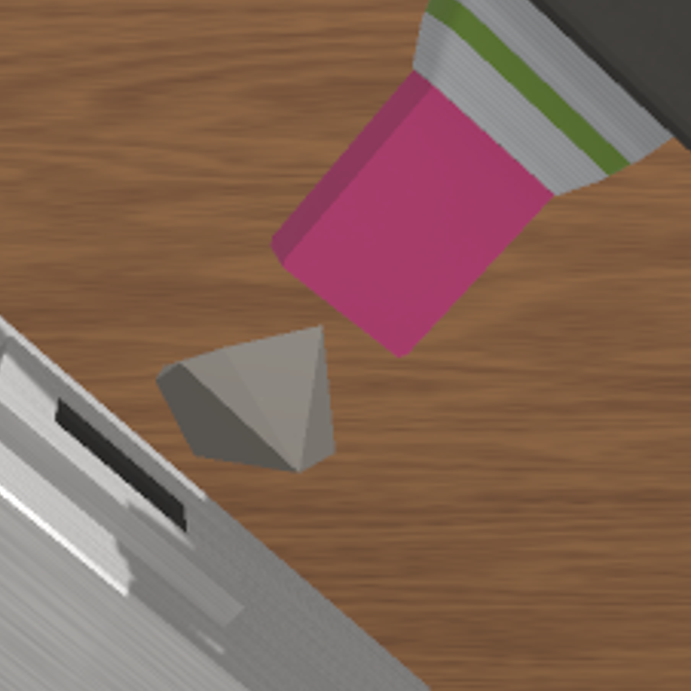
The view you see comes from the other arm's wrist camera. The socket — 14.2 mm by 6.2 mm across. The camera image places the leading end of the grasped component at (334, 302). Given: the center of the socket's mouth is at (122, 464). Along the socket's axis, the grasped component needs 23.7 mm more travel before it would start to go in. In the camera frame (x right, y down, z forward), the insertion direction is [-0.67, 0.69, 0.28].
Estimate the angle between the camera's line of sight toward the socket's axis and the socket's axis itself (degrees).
76°
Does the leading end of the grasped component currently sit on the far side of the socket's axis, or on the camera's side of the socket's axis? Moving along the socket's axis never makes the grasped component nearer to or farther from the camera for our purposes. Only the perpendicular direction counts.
camera's side
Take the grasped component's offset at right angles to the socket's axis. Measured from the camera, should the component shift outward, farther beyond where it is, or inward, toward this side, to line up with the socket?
Outward
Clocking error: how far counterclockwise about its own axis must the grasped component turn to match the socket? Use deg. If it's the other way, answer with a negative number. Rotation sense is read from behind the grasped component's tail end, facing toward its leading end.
-10
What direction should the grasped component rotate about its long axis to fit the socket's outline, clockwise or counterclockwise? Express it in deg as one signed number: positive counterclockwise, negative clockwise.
-10
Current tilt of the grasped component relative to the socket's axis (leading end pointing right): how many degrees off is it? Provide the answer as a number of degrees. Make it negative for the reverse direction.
3
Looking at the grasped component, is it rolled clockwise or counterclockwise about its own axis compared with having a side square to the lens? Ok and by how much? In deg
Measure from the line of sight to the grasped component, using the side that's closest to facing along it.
counterclockwise, 24°
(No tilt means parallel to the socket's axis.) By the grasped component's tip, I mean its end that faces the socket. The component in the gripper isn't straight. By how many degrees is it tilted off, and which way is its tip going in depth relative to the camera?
4°, tip away from the camera
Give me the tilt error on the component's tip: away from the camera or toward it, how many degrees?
Away from the camera, 4°
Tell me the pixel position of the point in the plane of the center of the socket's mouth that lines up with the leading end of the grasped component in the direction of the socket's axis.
(131, 512)
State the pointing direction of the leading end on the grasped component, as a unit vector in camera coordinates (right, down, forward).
[-0.62, 0.70, 0.35]
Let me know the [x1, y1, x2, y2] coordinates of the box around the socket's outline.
[60, 403, 181, 526]
